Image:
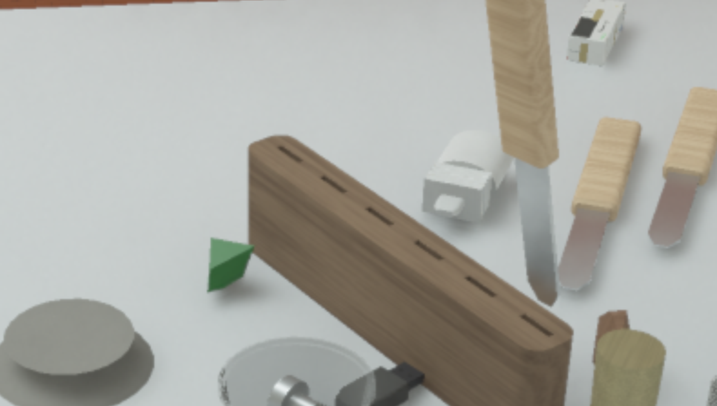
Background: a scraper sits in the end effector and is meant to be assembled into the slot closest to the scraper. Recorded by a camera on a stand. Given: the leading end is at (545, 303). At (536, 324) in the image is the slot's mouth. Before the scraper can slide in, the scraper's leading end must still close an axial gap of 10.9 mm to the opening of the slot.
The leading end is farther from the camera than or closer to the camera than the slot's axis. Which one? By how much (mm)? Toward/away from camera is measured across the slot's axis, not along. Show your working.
Leading end at (545, 303), slot at (536, 324)
Gap along the axis ≈ 10.9 mm
Pushed straight in, it lands at (542, 326)
Its miss has a component of 1.1 px closer to the camera
Scale that way ≈ 1.46 px/mm
Offset = 1.1 / 1.46 = 0.8 mm
Answer: 0.8 mm closer
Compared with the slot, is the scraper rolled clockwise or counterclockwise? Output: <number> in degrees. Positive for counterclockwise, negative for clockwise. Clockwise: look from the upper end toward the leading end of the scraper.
+5
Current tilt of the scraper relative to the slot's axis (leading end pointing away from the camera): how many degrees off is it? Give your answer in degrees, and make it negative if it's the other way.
+6
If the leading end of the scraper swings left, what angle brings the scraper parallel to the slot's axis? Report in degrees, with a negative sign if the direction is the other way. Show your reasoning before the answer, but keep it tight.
Leading end at (545, 303)
50 mm back along its center line: (535, 198)
If it were straight, that would be at (557, 192)
The difference has a component of 22.0 px left
At about 2.75 px/mm, that's 22.0 / 2.75 = 8.0 mm
Its upper end leans asin(8.0 / 50) = 9° that way, so its leading end points right
Answer: +9
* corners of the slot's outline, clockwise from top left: (519, 315), (525, 313), (554, 333), (548, 336)
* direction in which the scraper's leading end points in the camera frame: [0.19, 0.77, 0.61]
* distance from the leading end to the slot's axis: 2.5 mm
